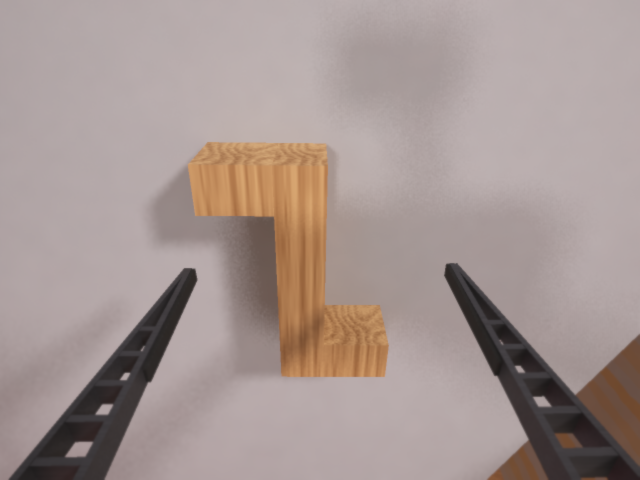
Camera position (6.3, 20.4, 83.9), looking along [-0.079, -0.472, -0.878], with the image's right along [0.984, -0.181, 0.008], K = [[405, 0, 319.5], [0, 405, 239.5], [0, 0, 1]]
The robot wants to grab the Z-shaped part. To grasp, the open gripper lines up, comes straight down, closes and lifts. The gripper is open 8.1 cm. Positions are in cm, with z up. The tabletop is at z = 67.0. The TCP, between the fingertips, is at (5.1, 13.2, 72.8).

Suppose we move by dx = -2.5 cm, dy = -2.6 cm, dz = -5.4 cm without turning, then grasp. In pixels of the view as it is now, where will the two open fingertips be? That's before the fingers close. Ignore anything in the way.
(194, 265) and (363, 262)

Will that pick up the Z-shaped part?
Yes

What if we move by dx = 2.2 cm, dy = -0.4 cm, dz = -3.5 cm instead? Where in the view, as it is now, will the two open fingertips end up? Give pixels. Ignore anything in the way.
(273, 224) and (475, 220)

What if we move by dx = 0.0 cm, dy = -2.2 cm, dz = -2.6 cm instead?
(230, 282) and (428, 278)

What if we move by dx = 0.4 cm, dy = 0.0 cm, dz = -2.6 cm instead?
(224, 234) and (436, 230)

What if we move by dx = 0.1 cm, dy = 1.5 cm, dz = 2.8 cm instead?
(152, 283) and (478, 277)

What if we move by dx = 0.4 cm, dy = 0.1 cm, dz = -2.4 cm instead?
(223, 234) and (438, 230)

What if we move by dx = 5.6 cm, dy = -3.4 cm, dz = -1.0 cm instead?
(375, 312) and (590, 308)

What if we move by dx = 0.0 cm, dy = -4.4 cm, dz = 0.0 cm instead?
(234, 370) and (448, 366)

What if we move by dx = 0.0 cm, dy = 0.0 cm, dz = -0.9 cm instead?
(203, 259) and (437, 255)
